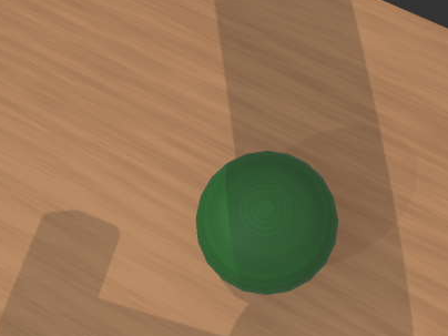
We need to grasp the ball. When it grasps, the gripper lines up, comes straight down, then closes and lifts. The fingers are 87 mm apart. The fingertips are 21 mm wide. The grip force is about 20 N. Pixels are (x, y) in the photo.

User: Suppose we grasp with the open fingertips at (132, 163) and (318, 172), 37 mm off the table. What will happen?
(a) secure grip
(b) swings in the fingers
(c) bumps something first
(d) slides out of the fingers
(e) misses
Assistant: c
